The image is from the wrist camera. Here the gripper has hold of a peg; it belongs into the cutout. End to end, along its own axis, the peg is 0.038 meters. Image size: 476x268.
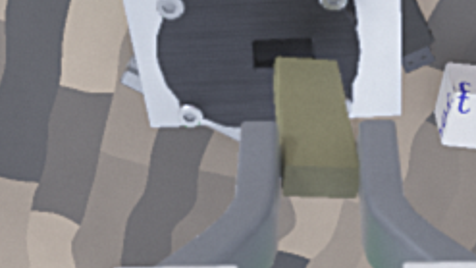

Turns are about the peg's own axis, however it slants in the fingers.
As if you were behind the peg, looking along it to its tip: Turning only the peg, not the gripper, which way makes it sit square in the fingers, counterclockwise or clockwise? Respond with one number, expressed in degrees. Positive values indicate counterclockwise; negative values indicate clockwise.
7
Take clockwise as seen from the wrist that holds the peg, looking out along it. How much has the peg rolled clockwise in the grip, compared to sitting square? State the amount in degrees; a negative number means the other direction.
7
